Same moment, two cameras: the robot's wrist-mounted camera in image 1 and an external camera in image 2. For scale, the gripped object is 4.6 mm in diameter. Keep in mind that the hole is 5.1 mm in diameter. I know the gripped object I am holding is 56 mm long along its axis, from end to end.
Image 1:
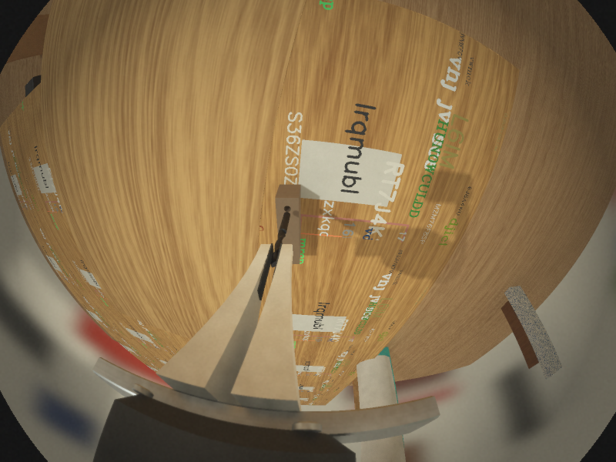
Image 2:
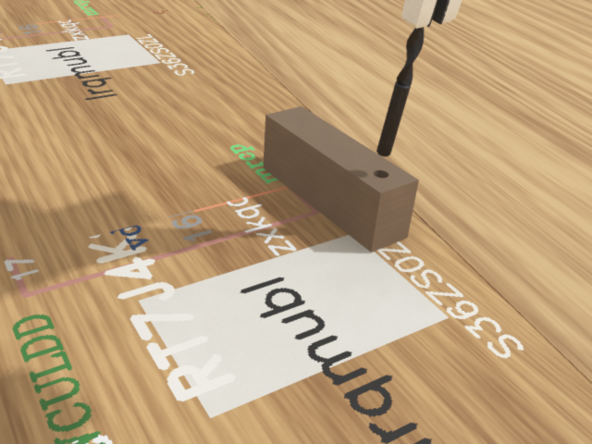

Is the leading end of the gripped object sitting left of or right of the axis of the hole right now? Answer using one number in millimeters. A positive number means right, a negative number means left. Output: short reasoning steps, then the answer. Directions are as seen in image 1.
Leading end at (287, 214), hole at (287, 208)
Gap along the axis ≈ 7.7 mm
Pushed straight in, it lands at (288, 208)
Its miss has a component of 0.7 px right
Scale that way ≈ 1.4 px/mm
Offset = 0.7 / 1.4 = 0.5 mm
=> 0.5
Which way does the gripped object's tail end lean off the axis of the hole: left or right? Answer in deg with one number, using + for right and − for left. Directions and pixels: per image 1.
-2
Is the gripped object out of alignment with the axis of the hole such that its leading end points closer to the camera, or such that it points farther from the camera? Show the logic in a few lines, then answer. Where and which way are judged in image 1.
If it were straight, the gripped object would be seen about 33° from end-on
It's seen about 25° from end-on
Its tail end leans 33 - 25 = 8° closer to the camera, so its leading end points farther from the camera
=> farther
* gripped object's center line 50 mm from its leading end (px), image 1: (276, 257)
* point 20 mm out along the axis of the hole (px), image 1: (284, 225)
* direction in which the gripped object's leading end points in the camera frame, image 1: [0.00, -0.48, 0.88]
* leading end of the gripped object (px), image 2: (383, 153)
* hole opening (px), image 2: (381, 174)
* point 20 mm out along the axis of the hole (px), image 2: (390, 117)
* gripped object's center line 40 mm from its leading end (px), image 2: (417, 34)
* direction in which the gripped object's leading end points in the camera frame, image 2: [-0.15, 0.76, 0.64]
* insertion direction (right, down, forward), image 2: [-0.07, 0.83, 0.56]
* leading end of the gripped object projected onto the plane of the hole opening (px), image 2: (379, 174)
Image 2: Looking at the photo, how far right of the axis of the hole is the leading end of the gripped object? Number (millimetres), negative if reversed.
-0.3
